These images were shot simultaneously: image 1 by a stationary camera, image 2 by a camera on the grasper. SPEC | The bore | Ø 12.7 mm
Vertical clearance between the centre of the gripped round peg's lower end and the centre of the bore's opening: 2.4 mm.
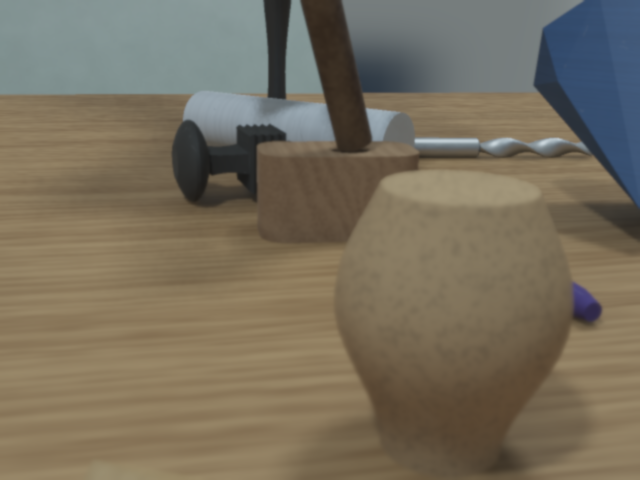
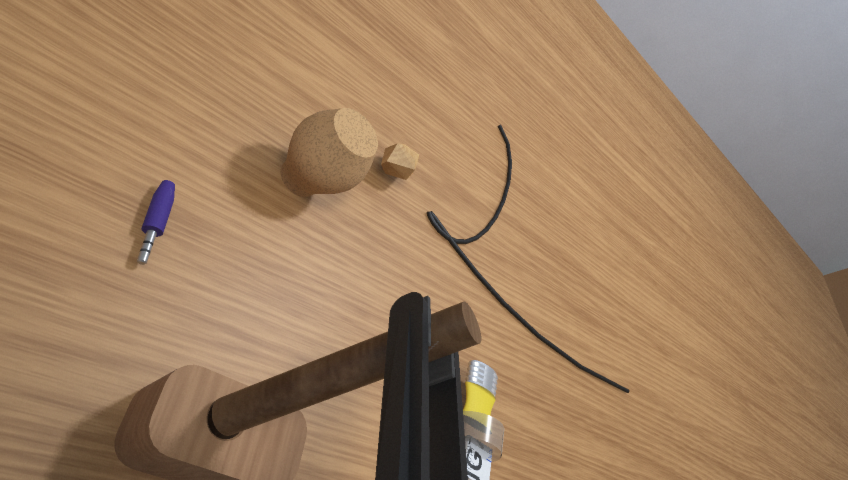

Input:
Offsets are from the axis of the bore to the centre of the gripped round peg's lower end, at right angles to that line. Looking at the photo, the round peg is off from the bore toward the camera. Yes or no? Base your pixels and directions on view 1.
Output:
No
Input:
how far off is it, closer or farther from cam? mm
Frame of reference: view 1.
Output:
farther, 0.7 mm
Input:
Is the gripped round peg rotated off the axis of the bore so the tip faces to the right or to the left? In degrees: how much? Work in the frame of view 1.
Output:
Right, 14.0°
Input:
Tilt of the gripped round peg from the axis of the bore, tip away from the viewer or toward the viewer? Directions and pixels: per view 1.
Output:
Away
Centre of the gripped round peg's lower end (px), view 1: (354, 142)
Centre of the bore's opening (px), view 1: (349, 149)
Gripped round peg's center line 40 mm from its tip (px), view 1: (326, 25)
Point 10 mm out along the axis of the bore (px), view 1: (350, 119)
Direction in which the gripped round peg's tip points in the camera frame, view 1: [0.24, 0.81, 0.53]
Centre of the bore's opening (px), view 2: (227, 418)
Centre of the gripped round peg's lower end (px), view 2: (225, 416)
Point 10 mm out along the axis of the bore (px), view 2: (242, 412)
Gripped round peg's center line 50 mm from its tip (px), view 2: (359, 365)
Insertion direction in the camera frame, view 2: [-0.69, 0.38, 0.61]
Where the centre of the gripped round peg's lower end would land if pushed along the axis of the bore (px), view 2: (222, 417)
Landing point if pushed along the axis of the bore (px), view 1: (354, 149)
